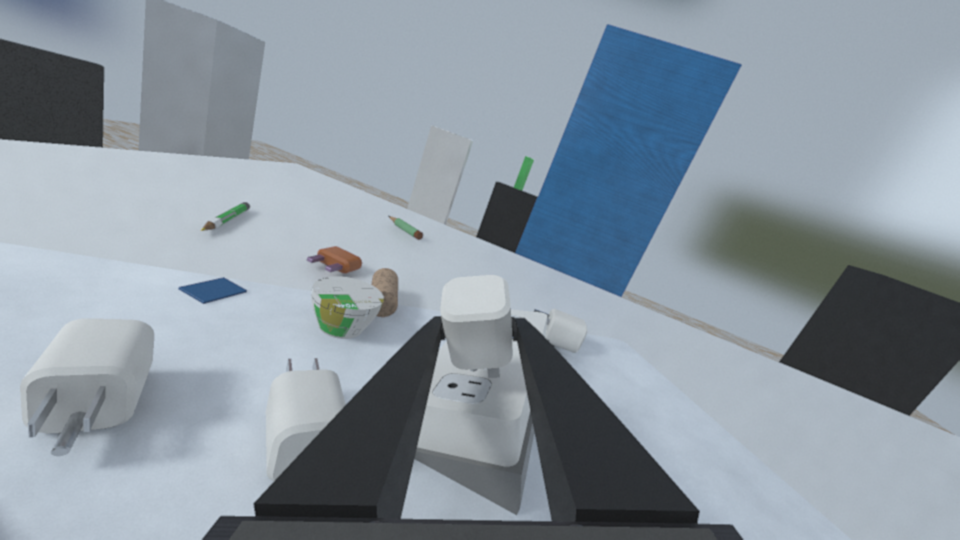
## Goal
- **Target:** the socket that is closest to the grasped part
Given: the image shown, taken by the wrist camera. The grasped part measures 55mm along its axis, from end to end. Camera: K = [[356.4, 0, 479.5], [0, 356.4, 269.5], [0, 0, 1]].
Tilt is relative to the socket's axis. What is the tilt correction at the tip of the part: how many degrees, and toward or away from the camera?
24° toward the camera
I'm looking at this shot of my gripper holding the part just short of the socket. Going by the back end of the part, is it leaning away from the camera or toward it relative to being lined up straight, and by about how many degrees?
Toward the camera, 24°
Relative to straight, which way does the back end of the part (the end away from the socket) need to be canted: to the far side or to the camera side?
Far side
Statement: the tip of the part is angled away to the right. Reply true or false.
true
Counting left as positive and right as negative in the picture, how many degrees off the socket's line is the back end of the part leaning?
6°
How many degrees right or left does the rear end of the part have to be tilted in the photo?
6° right.
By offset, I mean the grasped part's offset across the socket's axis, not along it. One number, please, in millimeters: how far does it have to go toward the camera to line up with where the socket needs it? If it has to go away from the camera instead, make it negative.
+4.2 mm
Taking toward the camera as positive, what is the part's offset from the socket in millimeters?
-4.2 mm
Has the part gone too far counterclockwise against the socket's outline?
Yes
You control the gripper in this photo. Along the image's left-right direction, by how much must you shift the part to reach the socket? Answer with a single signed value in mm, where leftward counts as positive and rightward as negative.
+11.8 mm
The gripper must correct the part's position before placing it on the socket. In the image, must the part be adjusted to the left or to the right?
To the left
